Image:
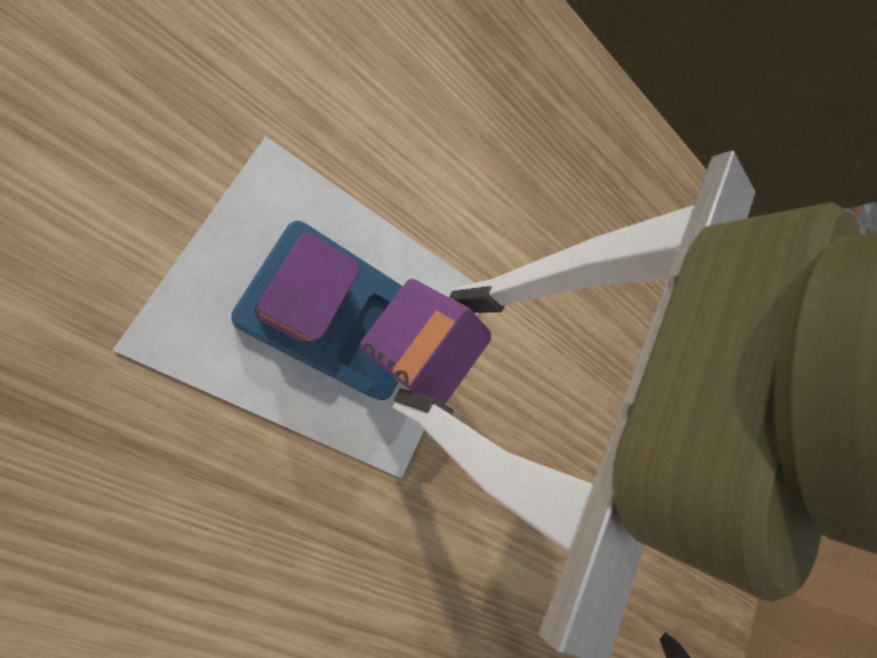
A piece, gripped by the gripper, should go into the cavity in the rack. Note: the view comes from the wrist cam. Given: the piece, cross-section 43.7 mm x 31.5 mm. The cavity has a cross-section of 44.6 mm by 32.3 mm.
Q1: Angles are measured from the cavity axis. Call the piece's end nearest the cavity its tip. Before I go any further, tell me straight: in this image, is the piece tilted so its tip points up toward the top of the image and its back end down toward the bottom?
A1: Yes

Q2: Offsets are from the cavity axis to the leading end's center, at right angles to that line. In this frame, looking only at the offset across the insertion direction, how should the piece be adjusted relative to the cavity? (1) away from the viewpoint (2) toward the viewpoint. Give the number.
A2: 2

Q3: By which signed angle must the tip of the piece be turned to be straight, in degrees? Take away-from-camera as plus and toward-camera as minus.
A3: +16.9°

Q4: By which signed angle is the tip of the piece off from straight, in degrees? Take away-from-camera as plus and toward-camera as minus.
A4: -16.9°

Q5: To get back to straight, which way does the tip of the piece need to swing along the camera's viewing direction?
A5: Away from the camera

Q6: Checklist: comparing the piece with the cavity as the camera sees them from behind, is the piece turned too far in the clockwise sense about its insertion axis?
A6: Yes

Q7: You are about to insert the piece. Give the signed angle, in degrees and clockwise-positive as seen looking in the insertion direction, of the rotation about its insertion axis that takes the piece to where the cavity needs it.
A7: -2.3°

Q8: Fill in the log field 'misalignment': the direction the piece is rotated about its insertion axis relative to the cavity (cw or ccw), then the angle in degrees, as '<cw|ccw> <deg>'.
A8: cw 2.3

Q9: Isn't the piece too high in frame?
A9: Yes

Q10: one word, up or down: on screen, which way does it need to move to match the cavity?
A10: down
